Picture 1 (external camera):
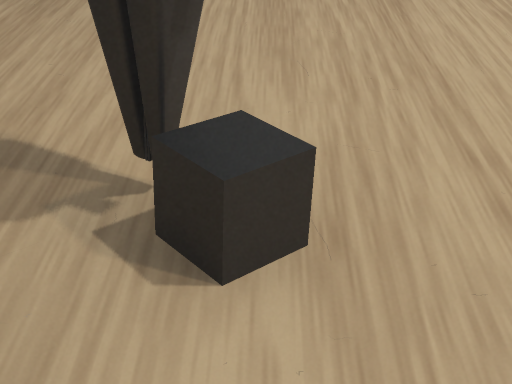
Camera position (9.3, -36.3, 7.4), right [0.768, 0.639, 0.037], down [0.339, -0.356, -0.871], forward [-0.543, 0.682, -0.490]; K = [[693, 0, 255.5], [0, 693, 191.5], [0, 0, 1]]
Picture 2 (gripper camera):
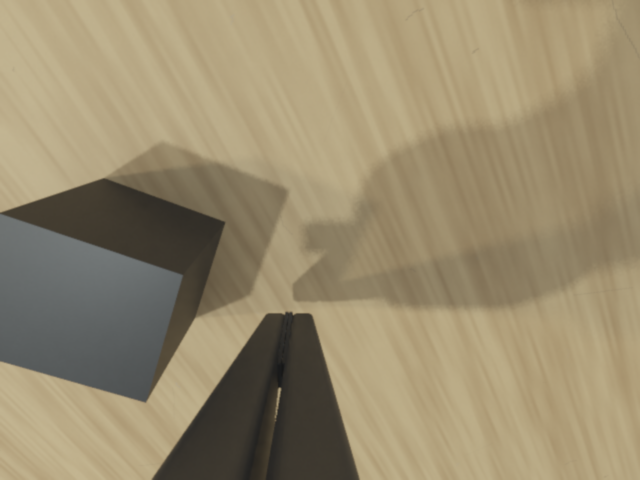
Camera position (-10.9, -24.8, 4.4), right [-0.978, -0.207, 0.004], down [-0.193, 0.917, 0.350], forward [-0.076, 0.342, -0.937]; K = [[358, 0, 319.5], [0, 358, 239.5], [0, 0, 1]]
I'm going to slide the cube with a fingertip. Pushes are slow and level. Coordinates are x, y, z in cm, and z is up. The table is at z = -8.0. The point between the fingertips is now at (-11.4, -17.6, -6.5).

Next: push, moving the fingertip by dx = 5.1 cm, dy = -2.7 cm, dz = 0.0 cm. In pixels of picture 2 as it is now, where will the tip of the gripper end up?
(147, 221)

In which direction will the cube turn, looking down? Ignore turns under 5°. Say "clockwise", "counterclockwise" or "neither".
counterclockwise

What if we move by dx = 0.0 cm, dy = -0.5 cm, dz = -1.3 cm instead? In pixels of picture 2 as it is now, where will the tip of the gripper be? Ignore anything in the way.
(294, 291)

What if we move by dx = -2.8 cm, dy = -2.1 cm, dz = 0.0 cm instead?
(380, 284)

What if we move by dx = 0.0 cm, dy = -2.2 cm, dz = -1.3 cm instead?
(302, 250)
